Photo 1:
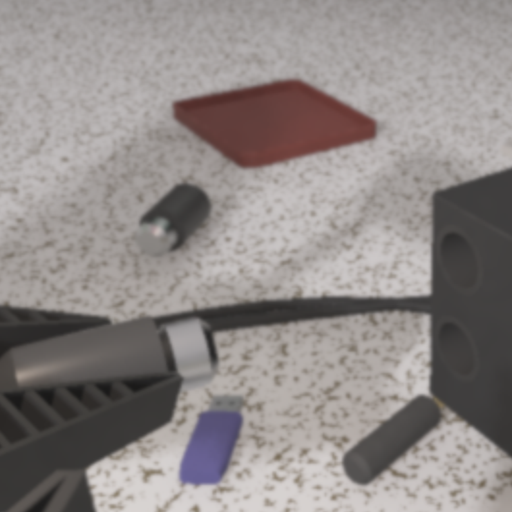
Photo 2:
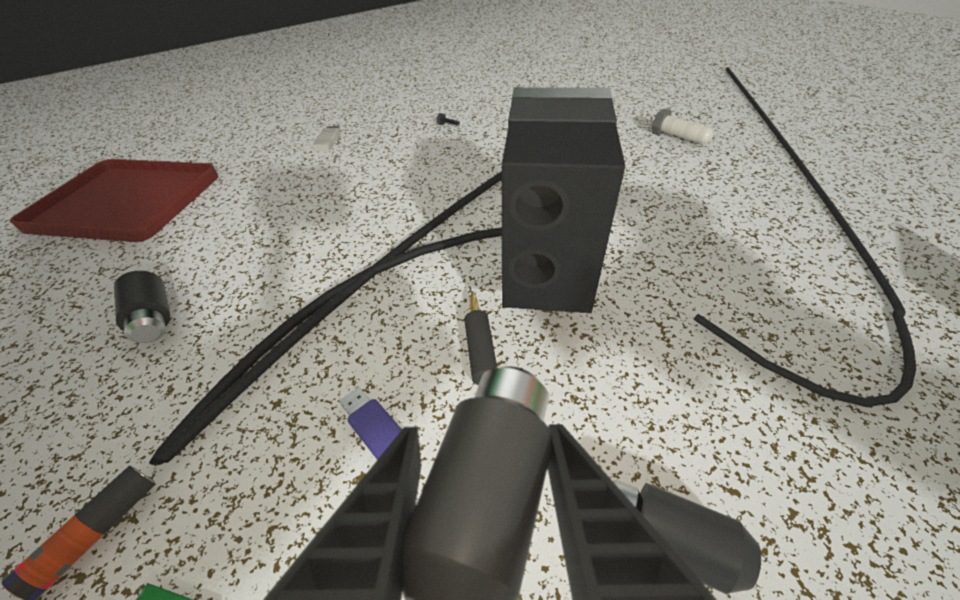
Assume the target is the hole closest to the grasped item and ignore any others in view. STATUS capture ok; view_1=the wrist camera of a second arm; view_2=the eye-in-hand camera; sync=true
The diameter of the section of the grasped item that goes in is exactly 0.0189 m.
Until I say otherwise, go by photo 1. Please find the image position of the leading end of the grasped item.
(212, 347)
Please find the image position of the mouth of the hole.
(459, 260)
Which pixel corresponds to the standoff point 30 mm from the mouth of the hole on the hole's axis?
(383, 289)
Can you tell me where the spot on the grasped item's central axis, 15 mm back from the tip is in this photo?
(155, 362)
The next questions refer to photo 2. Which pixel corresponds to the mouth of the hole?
(539, 206)
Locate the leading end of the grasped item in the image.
(517, 380)
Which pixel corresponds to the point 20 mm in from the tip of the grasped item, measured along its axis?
(496, 448)
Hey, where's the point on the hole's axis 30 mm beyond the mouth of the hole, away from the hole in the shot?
(536, 253)
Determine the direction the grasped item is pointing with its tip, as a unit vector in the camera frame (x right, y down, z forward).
[0.31, -0.70, 0.64]
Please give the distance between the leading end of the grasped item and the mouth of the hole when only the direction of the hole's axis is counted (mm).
84.8 mm
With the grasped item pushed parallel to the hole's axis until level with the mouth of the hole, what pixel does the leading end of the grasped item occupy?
(530, 205)
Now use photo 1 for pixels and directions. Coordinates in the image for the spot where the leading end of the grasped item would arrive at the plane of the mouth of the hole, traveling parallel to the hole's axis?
(452, 255)
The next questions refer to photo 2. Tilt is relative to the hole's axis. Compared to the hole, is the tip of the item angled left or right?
Right.
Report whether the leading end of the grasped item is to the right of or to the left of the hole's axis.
left
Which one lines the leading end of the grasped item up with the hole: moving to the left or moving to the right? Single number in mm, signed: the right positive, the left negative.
3.5
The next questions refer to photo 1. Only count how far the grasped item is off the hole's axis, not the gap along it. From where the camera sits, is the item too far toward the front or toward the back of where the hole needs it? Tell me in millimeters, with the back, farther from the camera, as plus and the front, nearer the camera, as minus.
+2.8 mm
